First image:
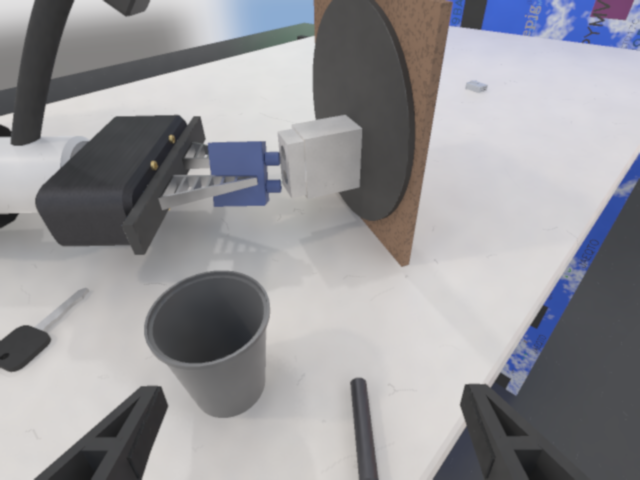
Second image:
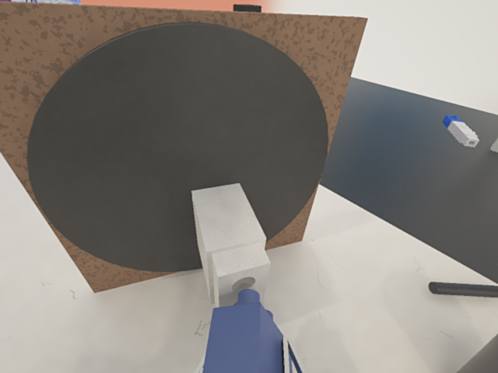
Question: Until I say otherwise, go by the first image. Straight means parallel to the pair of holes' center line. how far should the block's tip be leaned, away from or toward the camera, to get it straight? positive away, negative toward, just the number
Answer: +19.5°
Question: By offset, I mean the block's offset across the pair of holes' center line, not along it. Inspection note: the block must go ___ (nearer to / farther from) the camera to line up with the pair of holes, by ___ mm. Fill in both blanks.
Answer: Farther from, 3.0 mm
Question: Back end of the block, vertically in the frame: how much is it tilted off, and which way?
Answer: 10.1°, up
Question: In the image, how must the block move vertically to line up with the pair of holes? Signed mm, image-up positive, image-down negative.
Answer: +3.7 mm
